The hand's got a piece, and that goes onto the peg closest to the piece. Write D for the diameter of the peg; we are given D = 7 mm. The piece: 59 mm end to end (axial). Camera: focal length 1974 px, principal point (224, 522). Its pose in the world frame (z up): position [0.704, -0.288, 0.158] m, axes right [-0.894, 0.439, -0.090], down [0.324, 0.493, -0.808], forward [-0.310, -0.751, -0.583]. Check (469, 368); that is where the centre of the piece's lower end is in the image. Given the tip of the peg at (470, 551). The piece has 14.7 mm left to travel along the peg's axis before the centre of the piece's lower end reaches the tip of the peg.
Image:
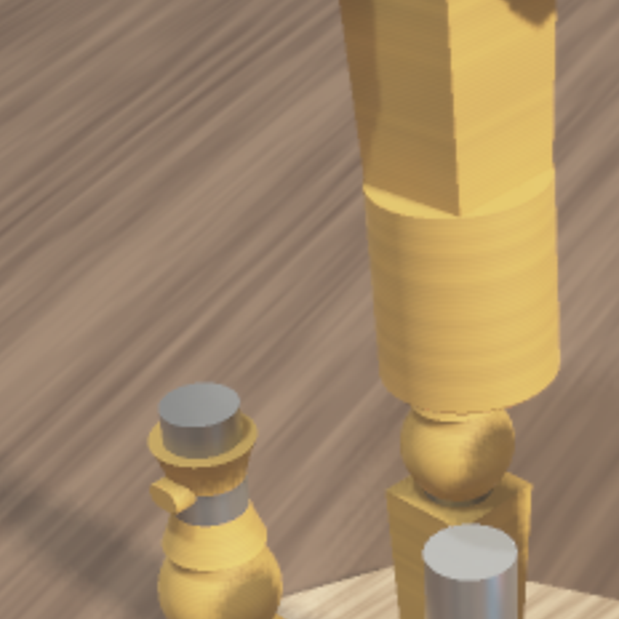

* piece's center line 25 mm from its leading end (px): (449, 34)
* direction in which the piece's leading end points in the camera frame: [0.12, 0.82, 0.56]
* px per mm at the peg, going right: 13.5
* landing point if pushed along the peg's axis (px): (472, 534)
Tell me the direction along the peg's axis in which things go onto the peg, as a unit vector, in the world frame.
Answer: [0.00, 0.00, -1.00]
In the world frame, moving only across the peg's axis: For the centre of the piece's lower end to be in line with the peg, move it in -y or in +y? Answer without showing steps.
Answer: +y
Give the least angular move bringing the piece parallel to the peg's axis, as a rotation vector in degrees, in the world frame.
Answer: [-2, -1, 0]
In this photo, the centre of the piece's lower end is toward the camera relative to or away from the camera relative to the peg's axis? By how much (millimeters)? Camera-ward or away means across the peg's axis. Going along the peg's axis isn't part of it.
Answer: away, 2 mm
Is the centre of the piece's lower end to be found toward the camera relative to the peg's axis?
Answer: no
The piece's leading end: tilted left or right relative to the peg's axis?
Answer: right
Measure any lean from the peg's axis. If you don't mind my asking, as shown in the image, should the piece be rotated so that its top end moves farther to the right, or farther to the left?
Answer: Its top end should move 2° farther to the right.
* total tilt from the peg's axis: 2°
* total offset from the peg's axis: 2 mm
